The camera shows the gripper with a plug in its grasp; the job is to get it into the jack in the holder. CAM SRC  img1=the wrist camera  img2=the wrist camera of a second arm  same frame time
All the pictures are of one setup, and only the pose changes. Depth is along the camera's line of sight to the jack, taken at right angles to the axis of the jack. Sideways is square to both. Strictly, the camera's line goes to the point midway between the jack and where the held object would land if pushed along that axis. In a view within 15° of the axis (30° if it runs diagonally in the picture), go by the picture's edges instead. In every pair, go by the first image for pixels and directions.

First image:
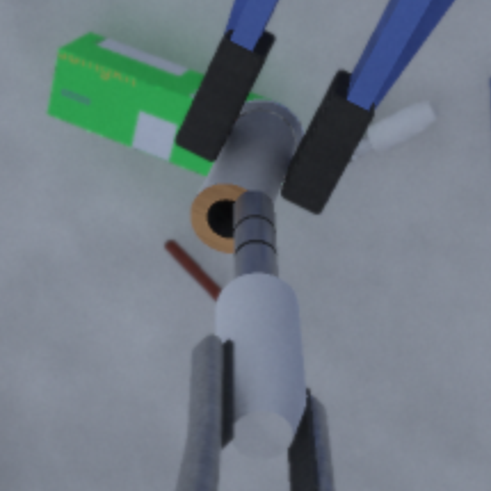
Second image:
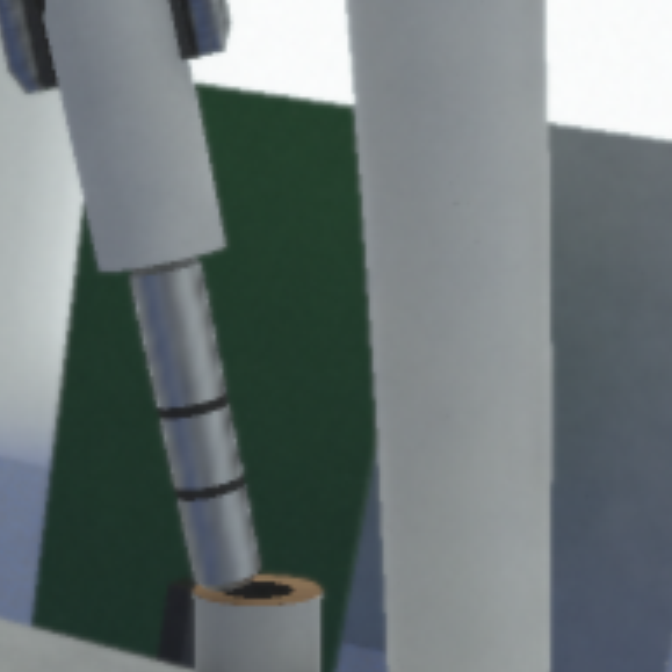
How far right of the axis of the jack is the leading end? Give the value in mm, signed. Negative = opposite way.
2.9
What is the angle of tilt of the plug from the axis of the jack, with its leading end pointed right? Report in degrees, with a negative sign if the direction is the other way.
-11.1
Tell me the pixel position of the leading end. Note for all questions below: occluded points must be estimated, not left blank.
[253, 205]
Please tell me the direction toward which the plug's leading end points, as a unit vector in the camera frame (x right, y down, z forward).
[0.00, -0.55, 0.84]

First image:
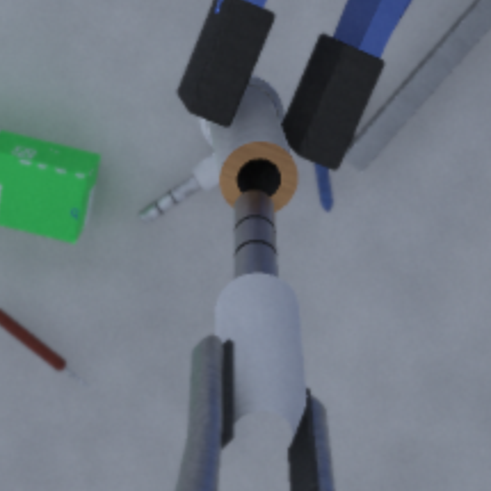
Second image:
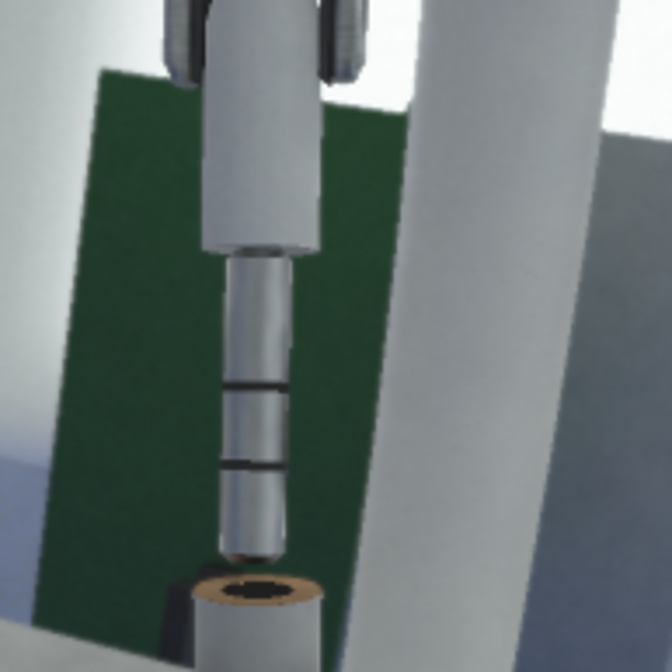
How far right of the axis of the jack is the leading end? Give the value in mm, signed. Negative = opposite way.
-1.8
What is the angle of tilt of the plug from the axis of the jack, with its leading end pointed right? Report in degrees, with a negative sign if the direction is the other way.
5.5
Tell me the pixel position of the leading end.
[253, 205]
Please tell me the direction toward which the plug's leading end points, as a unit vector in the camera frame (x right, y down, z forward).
[0.00, -0.55, 0.84]

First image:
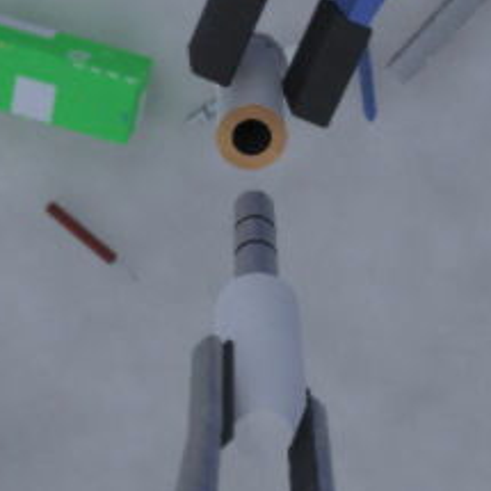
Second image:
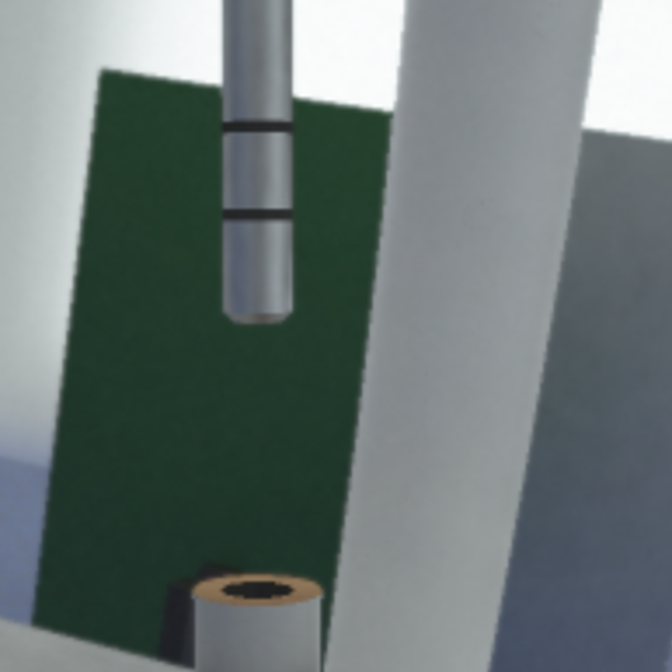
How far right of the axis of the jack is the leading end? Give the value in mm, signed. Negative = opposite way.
0.0
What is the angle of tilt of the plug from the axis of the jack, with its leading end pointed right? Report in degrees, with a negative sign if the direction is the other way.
0.0
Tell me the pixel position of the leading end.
[253, 205]
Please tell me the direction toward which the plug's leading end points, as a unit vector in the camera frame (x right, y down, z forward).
[0.00, -0.55, 0.84]

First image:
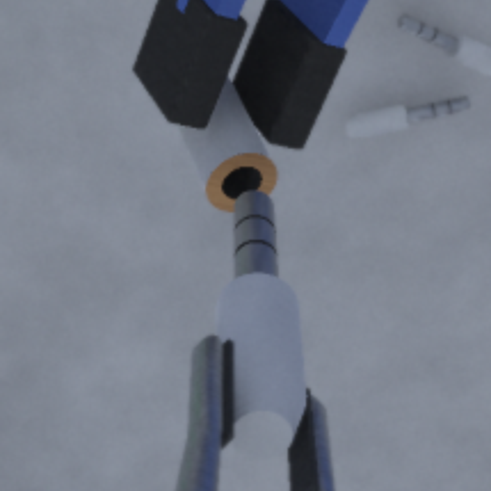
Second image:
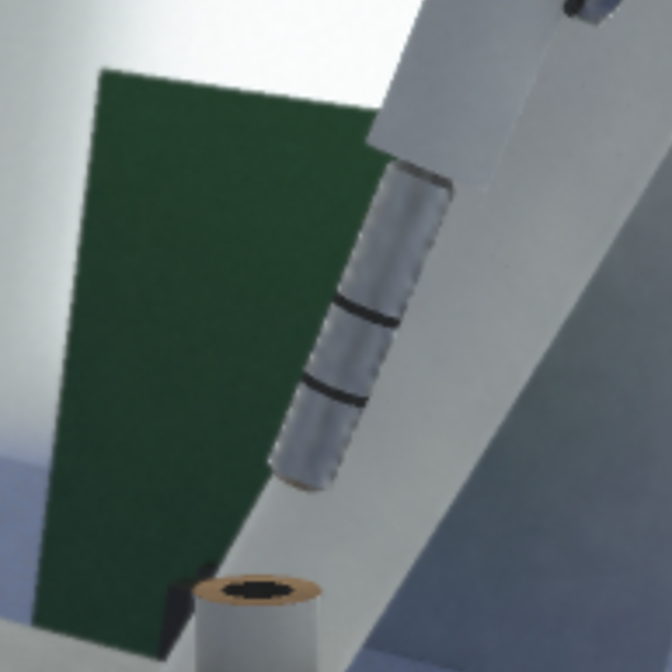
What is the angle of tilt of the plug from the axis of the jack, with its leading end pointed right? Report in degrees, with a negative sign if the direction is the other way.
10.8
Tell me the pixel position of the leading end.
[253, 205]
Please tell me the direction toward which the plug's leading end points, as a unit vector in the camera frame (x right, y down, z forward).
[0.00, -0.55, 0.84]

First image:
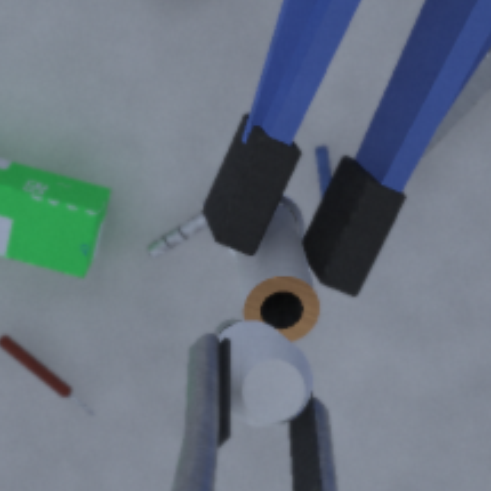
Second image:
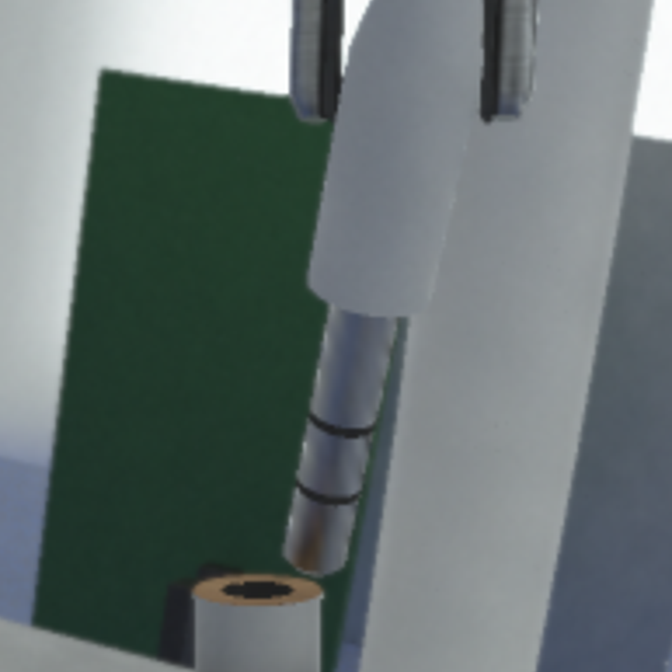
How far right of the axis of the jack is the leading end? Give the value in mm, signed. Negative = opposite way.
-8.7
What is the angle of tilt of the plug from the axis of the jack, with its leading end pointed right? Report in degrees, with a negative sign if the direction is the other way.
-4.9
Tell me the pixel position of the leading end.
[232, 337]
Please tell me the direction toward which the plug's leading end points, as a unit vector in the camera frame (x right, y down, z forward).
[-0.08, -0.09, 0.99]
